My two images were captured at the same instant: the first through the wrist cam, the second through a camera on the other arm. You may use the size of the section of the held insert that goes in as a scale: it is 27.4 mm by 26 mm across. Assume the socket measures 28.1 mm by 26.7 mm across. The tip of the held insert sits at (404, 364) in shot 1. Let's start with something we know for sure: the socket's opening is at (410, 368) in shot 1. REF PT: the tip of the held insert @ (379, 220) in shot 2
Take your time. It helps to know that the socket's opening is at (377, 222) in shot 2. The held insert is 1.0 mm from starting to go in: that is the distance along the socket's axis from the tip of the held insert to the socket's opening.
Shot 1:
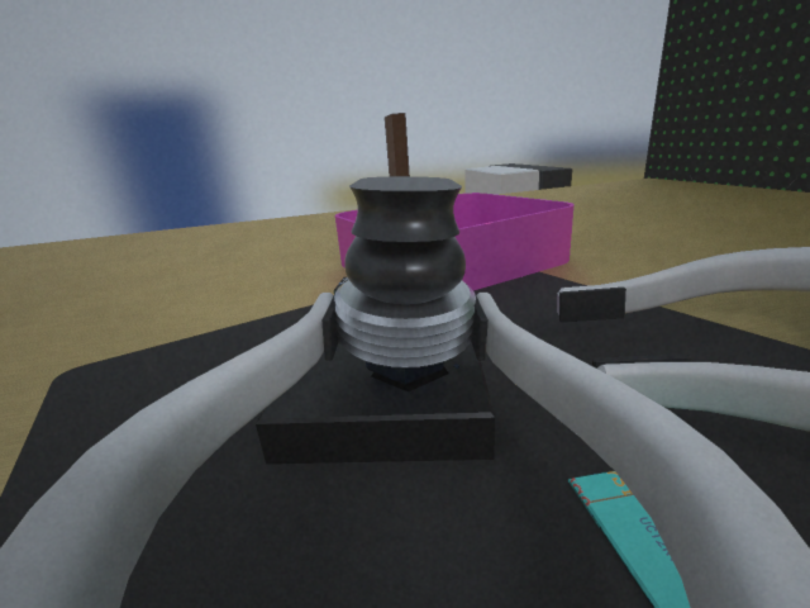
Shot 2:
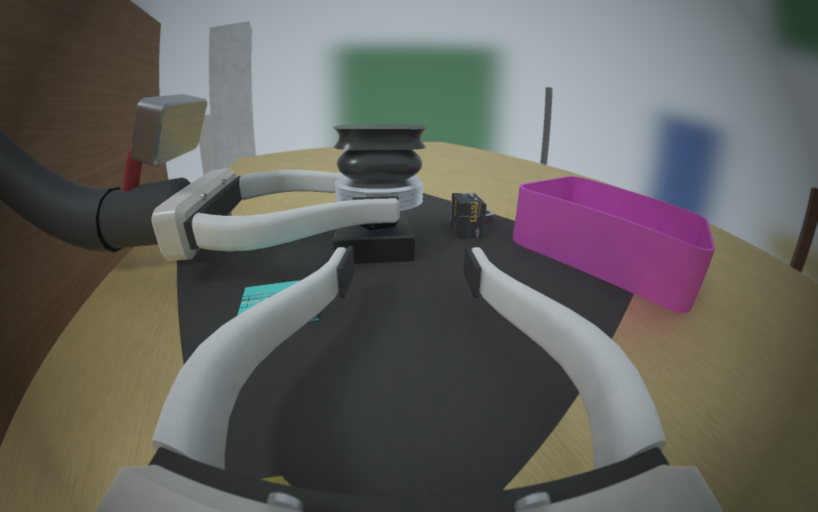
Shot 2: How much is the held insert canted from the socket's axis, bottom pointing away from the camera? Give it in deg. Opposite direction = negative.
+4

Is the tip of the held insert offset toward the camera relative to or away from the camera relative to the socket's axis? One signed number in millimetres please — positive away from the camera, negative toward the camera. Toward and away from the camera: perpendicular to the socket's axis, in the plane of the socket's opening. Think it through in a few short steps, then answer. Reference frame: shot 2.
Shot 2: bottom at (379, 220), socket at (377, 222)
Shot 1: bottom at (404, 364), socket at (410, 368)
Let g be the gap along the axis, d the offset away from shot 2's camera, and s the offset to the right in shot 2
s ≈ 1.3 mm
In shot 2 it looks 1.6 mm out along the axis: 0.94 g + 0.33 d = 1.6
In shot 1 it looks -1.8 mm across the axis (right is positive): -1.0 d + 0.09 s = -1.8
Solving: g = 1.0 mm, d = 1.9 mm
Answer: +1.9

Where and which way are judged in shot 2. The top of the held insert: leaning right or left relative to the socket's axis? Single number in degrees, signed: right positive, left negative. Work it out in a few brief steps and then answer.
Bottom at (379, 220)
50 mm back along its center line: (379, 147)
If it were straight, that would be at (377, 147)
The difference has a component of 2.2 px right
At about 1.58 px/mm, that's 2.2 / 1.58 = 1.4 mm
Its top leans asin(1.4 / 50) = 2° that way, so its bottom points left
Answer: +2

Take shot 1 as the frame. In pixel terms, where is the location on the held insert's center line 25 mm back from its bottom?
(405, 300)

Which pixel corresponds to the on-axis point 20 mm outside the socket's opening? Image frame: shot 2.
(376, 194)

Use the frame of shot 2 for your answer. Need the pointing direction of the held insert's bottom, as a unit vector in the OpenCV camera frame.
[-0.04, 0.87, 0.50]

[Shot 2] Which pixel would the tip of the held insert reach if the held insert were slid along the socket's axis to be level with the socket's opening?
(379, 221)

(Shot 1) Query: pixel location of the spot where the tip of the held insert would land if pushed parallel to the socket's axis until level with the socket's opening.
(404, 366)
